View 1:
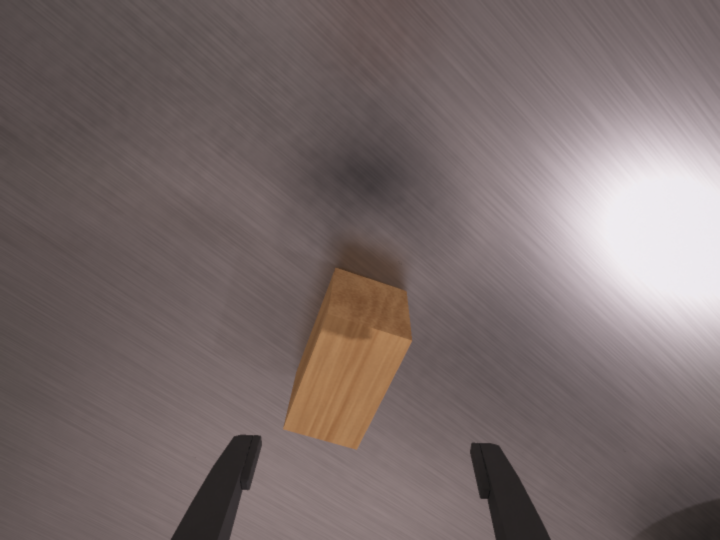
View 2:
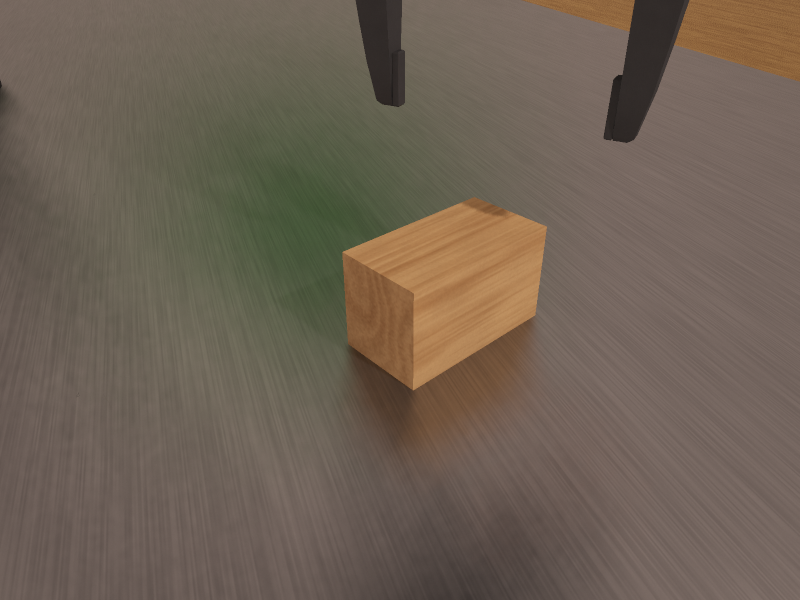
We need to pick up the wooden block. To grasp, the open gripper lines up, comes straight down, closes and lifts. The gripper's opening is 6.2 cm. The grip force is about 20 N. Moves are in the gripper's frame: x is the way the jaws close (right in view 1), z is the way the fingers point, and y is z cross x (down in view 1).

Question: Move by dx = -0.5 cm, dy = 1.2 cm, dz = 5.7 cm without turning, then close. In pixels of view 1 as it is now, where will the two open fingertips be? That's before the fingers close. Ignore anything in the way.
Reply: (282, 353) and (430, 357)

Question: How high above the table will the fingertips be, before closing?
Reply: 1.4 cm

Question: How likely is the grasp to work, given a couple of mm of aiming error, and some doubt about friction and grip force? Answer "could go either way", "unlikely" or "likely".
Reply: likely
